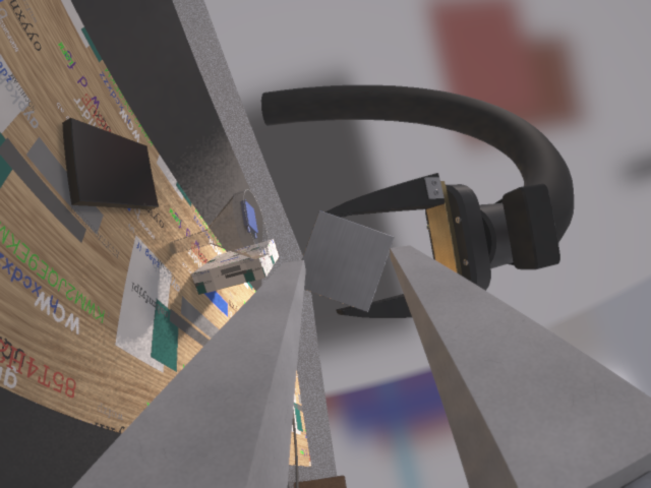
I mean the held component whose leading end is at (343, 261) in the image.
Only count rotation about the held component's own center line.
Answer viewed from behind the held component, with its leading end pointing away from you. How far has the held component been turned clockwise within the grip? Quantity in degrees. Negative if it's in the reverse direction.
-29.0
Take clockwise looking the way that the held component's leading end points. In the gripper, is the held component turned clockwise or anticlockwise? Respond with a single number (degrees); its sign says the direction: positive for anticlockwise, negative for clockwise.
29.0
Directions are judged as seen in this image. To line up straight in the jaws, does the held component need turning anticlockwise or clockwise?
Anticlockwise
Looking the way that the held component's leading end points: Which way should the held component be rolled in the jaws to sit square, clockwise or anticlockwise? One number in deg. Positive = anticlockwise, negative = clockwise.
-29.0
